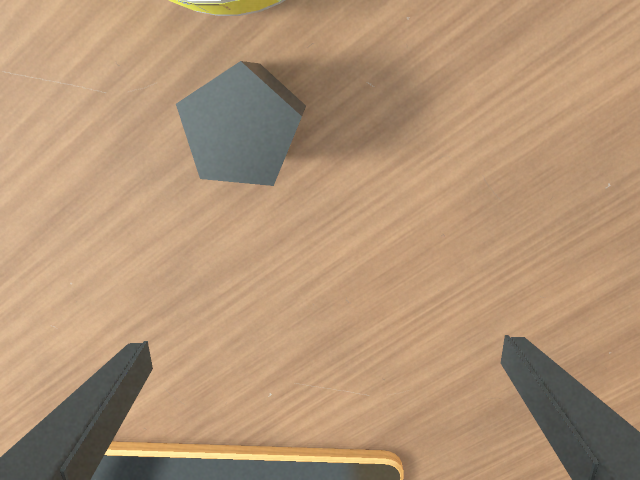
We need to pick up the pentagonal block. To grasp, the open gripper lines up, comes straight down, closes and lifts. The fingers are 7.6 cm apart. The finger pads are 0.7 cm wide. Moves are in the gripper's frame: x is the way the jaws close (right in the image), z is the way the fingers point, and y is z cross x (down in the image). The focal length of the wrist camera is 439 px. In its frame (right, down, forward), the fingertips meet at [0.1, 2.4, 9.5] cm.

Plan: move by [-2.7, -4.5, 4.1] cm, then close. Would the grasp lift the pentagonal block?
No.

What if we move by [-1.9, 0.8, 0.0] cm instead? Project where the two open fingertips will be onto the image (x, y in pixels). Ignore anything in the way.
[73, 385] and [413, 380]

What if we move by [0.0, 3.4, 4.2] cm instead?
[212, 363] and [440, 359]
